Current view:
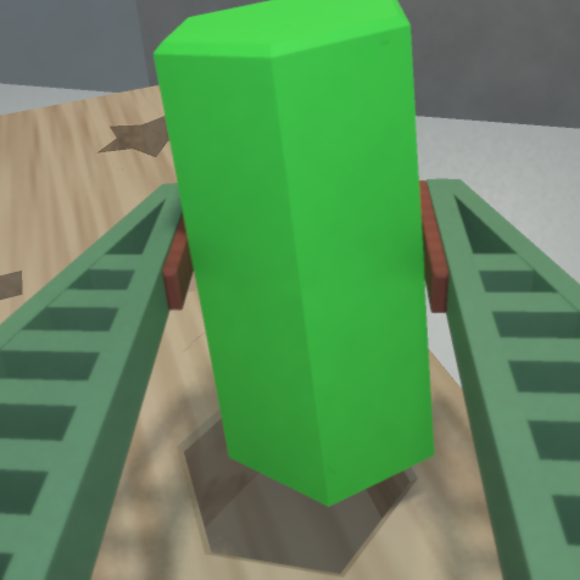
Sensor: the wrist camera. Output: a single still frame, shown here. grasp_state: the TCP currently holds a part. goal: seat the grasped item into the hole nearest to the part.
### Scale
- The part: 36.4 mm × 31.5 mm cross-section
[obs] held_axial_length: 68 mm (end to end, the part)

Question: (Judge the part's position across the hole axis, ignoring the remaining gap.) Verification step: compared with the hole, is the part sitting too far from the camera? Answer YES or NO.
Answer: YES

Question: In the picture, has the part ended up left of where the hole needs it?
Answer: No

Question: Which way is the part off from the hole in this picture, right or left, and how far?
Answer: Right, 6.8 mm

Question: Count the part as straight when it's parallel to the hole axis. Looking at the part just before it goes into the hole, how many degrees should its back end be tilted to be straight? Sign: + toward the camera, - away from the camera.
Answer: +5°

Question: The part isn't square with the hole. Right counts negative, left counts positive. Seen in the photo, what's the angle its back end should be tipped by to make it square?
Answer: -3°

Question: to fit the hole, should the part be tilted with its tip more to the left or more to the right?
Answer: left

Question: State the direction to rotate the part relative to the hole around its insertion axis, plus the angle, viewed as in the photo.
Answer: counterclockwise, 24°

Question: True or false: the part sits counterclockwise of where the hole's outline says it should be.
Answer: False.
